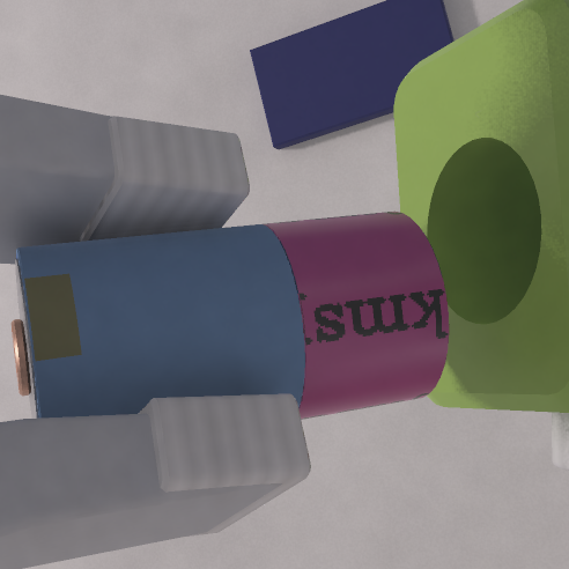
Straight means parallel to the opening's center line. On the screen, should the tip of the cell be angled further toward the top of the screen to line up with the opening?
No

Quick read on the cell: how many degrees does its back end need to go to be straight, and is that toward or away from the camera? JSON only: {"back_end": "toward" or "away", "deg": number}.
{"back_end": "toward", "deg": 6}

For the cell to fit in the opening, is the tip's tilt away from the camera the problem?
No

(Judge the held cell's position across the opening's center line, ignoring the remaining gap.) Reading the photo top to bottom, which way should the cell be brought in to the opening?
Toward the top

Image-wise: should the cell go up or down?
Up

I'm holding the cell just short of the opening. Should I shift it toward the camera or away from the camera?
I should shift it toward the camera.
